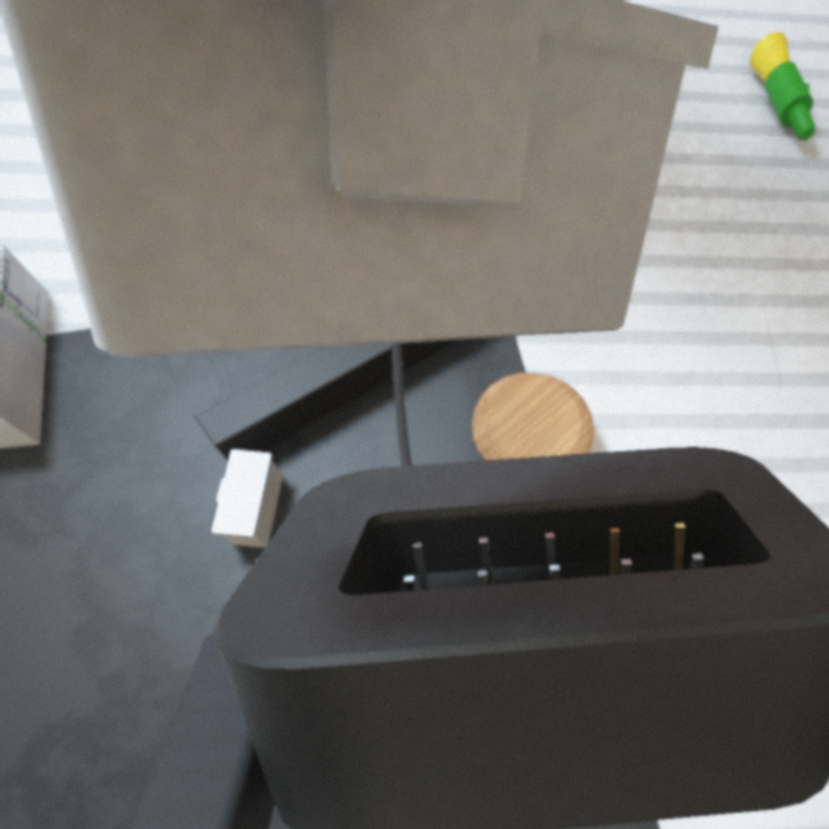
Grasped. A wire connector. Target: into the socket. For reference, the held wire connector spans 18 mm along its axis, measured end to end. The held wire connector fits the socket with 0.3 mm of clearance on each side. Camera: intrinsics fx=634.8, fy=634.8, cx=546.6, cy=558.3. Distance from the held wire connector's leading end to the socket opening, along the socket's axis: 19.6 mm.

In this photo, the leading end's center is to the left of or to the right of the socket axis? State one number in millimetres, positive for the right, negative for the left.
-11.0
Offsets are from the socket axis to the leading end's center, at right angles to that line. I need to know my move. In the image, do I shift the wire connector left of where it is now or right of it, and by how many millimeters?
Right of it, 11.0 mm
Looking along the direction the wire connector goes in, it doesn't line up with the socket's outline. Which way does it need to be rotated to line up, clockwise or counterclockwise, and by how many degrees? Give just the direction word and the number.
clockwise 27.9
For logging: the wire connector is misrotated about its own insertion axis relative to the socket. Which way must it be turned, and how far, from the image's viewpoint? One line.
clockwise 27.9 degrees
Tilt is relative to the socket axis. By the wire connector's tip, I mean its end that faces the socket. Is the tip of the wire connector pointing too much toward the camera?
No
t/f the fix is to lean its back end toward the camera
false
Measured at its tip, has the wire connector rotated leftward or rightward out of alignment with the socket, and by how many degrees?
Leftward, 10.7°
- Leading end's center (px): (379, 301)
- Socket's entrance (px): (551, 535)
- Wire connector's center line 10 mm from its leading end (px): (378, 126)
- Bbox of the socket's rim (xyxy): [333, 487, 777, 597]
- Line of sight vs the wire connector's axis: 71.4°
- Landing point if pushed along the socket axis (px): (421, 554)
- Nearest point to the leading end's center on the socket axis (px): (537, 288)
